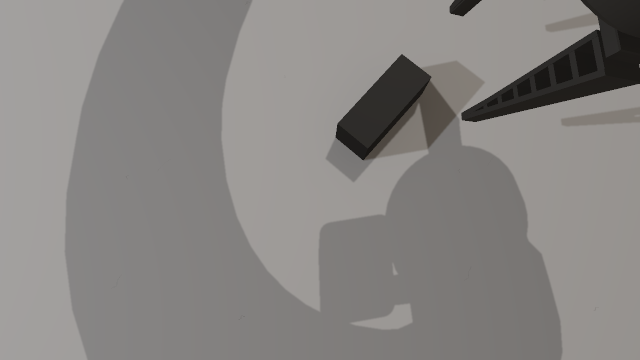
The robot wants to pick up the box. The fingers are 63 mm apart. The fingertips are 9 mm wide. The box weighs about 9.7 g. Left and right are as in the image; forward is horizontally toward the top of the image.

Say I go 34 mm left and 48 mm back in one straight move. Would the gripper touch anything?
No.
